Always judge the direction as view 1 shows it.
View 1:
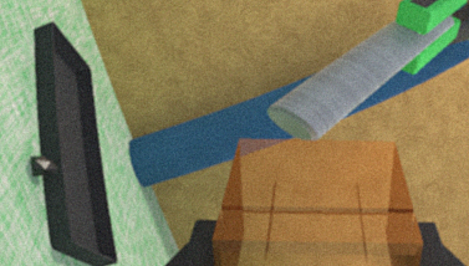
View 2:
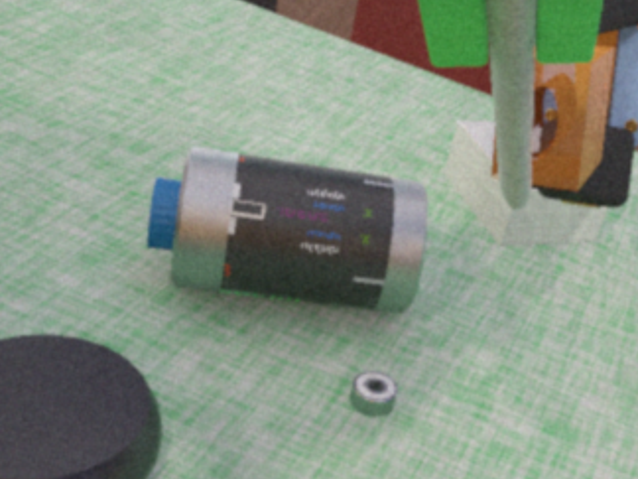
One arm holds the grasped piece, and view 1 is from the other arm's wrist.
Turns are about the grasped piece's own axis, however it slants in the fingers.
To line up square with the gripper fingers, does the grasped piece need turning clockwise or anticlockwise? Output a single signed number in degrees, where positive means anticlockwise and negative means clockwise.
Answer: 4
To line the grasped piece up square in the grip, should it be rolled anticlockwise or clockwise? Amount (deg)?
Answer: 4° anticlockwise
